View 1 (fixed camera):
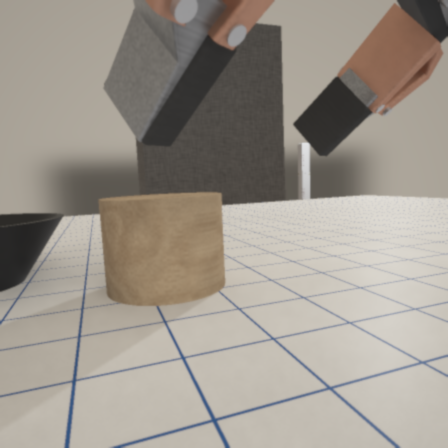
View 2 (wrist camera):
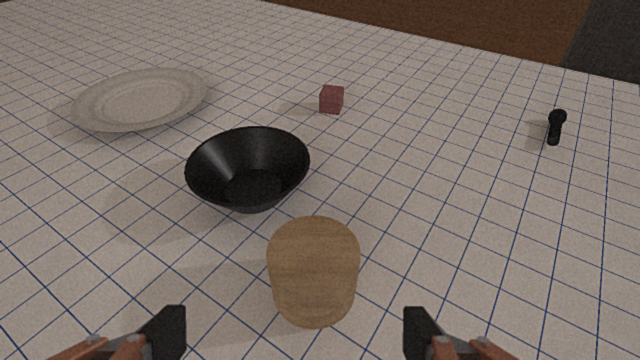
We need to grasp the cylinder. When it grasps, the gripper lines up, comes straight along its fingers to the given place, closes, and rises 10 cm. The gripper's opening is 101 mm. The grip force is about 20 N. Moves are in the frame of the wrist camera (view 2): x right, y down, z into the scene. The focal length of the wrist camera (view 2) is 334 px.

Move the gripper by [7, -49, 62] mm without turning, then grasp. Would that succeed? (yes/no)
no
